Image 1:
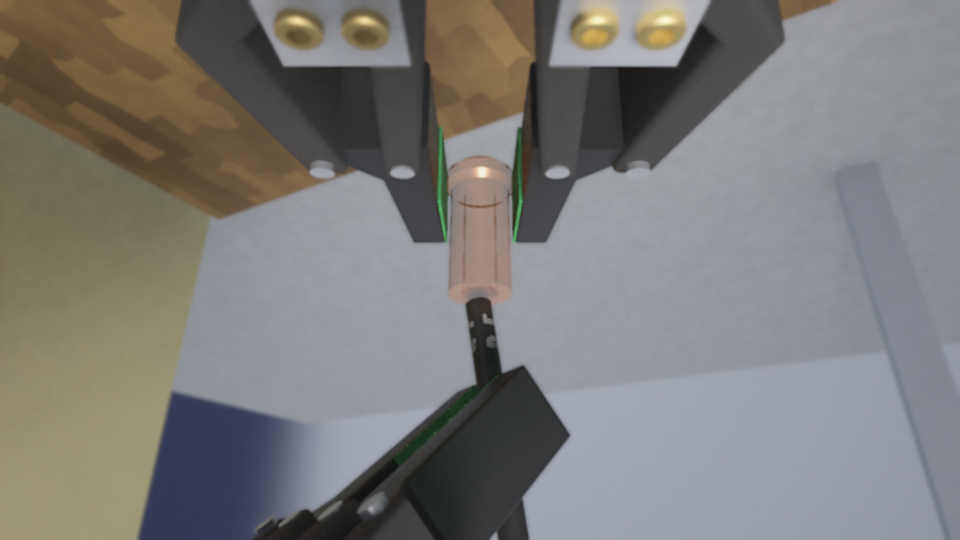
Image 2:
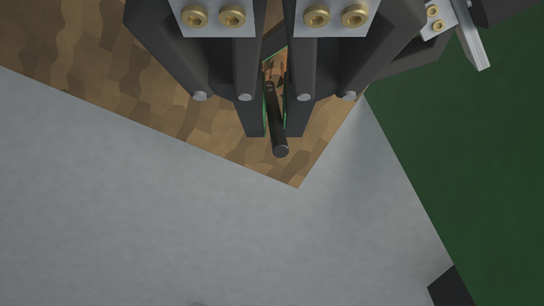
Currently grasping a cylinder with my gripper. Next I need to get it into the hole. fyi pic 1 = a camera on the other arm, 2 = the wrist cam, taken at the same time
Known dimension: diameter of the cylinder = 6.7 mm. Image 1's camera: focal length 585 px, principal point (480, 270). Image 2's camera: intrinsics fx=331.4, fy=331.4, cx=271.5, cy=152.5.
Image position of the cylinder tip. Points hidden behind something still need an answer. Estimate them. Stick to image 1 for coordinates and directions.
(478, 302)
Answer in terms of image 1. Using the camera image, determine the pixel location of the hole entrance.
(480, 294)
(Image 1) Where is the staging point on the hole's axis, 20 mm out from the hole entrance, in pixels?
(480, 373)
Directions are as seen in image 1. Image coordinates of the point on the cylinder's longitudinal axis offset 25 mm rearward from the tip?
(492, 398)
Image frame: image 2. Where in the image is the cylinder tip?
(268, 85)
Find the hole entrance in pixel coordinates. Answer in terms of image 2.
(275, 81)
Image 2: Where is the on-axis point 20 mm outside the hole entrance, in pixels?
(274, 96)
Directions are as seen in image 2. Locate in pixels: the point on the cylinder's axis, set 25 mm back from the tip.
(272, 108)
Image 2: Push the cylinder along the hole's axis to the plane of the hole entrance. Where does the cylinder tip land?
(268, 85)
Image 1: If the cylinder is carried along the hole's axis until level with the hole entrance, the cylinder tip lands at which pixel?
(478, 300)
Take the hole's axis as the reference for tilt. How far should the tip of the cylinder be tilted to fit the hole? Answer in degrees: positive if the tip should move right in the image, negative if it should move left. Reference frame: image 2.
+8°
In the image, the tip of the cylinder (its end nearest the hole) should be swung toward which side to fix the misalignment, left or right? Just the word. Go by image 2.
right
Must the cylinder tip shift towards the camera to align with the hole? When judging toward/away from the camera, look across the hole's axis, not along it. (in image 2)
yes
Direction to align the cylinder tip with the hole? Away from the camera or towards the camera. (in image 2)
towards
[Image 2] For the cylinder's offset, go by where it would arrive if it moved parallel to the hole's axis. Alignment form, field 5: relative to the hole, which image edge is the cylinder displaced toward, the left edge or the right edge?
Left edge
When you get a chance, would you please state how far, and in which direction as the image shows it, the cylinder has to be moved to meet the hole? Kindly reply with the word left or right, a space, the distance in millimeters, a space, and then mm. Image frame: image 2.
right 3 mm
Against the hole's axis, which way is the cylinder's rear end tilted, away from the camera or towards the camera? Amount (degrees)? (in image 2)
4° away
